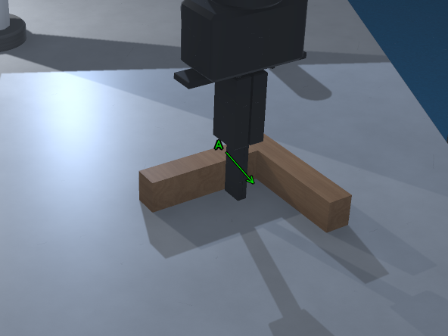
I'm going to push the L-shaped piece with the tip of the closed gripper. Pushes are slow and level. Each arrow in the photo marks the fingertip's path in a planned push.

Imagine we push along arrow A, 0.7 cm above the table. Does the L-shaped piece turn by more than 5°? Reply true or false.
true
